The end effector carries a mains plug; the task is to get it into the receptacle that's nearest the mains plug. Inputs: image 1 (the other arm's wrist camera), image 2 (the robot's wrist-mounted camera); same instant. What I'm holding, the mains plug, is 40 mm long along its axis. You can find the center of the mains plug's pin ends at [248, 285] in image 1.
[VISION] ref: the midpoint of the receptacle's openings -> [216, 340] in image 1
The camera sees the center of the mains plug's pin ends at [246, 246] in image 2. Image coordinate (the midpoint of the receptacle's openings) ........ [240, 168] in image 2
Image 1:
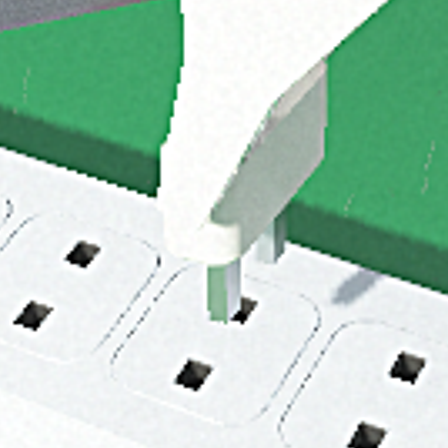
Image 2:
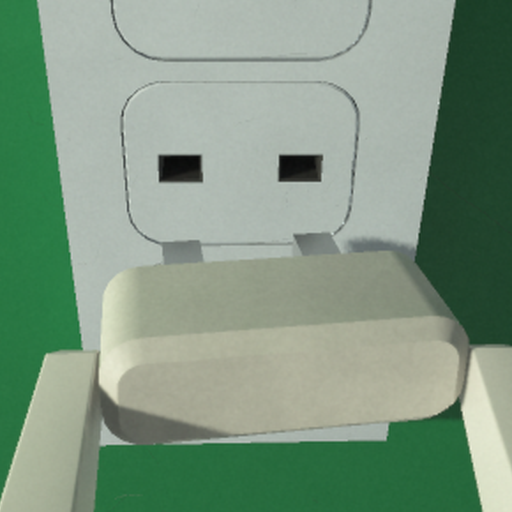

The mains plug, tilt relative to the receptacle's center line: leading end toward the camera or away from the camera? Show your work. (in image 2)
Leading end at [246, 246]
30 mm back along its center line: [277, 345]
If it were straight, that would be at [253, 370]
The difference has a component of 21.8 px toward the camera
At about 5.58 px/mm, that's 21.8 / 5.58 = 3.9 mm
Its rear end leans asin(3.9 / 30) = 7° that way, so its leading end points away from the camera
So: Away
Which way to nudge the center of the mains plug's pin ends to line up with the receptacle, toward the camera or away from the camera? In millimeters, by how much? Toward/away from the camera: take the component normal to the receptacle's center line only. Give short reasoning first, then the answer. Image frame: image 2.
Image 2: leading end at [246, 246], receptacle at [240, 168]
Image 1: leading end at [248, 285], receptacle at [216, 340]
Let g be the gap along the axis, d the offset away from image 2's camera, and s the offset to the right in image 2
s ≈ 0.2 mm
In image 2 it looks 13.1 mm out along the axis: 0.48 g + 0.88 d = 13.1
In image 1 it looks 11.2 mm out along the axis: 0.72 g - 0.22 d + 0.66 s = 11.2
Solving: g = 17.1 mm, d = 5.6 mm
So: 5.6 mm toward
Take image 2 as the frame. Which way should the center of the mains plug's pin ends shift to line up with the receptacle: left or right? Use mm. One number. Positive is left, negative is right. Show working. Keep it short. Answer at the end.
Leading end at [246, 246], receptacle at [240, 168]
Gap along the axis ≈ 17.2 mm
Pushed straight in, it lands at [243, 194]
Its miss has a component of 1.0 px right
Scale that way ≈ 5.39 px/mm
Offset = 1.0 / 5.39 = 0.2 mm
So: 0.2
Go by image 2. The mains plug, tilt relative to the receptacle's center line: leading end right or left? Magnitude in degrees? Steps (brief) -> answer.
Leading end at [246, 246]
30 mm back along its center line: [277, 345]
If it were straight, that would be at [253, 370]
The difference has a component of 25.1 px right
At about 7.43 px/mm, that's 25.1 / 7.43 = 3.4 mm
Its rear end leans asin(3.4 / 30) = 7° that way, so its leading end points left
So: 7° left
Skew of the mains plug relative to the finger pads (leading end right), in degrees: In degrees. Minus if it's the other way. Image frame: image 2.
-6
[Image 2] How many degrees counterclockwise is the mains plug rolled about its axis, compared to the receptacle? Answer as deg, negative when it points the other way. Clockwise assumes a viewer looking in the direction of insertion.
0
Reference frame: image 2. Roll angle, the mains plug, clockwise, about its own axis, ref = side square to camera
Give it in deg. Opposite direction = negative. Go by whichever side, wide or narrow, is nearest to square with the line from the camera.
16
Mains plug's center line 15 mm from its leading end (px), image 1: [247, 219]
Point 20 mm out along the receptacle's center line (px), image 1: [222, 267]
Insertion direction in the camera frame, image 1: [0.02, 0.63, 0.78]
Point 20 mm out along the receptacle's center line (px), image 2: [244, 227]
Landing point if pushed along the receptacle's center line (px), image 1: [242, 348]
